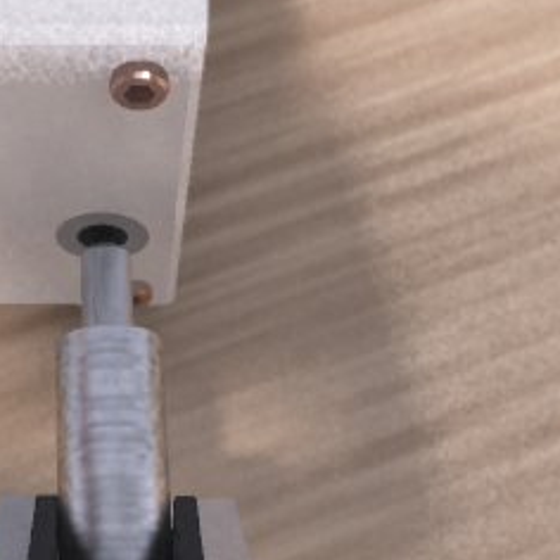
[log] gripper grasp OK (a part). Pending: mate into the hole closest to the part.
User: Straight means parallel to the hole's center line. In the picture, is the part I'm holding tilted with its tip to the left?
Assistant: Yes
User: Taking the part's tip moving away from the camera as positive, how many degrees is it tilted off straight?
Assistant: -2°
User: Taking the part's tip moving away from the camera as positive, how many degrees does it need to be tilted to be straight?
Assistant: 2°
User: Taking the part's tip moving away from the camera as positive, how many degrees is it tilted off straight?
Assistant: -2°
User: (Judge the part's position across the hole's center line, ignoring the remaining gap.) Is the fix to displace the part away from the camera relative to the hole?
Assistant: Yes
